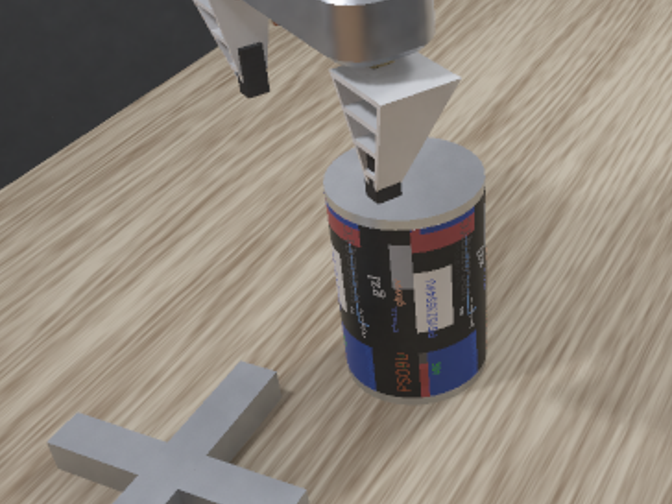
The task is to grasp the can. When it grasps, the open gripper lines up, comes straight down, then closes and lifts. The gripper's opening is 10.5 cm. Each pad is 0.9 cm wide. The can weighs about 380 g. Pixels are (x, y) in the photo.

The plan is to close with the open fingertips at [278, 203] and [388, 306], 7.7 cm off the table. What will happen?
It slips out as the fingers close.
